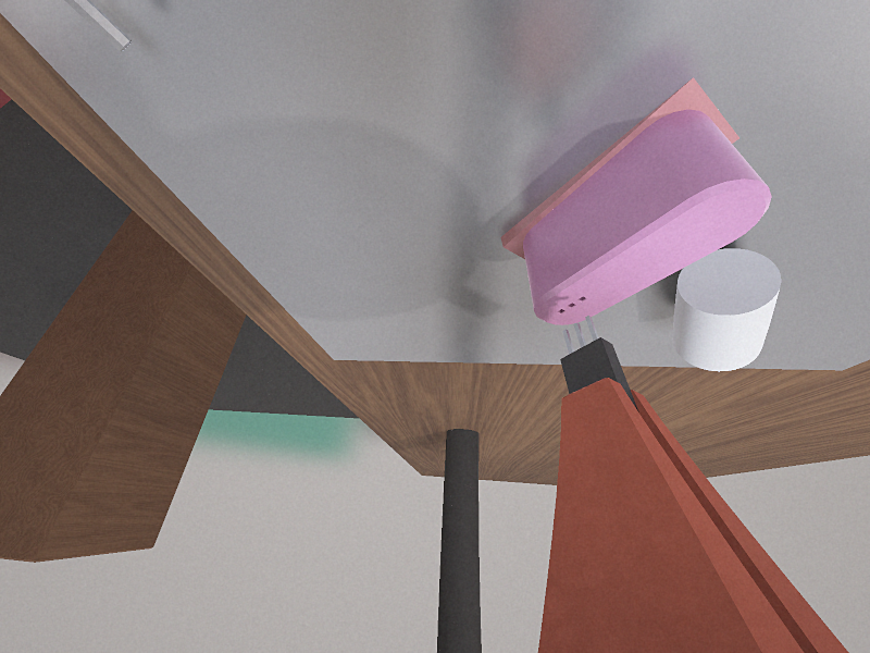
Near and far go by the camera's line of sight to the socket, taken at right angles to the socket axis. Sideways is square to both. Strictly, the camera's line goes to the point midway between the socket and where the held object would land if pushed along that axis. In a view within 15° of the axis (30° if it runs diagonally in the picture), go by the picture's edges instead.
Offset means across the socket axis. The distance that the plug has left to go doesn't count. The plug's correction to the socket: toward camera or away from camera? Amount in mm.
Away from camera, 2.1 mm.
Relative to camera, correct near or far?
Far
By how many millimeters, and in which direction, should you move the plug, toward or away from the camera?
2.1 mm away from the camera
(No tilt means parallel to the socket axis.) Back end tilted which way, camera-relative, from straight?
Toward the camera.
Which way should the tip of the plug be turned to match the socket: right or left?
Right
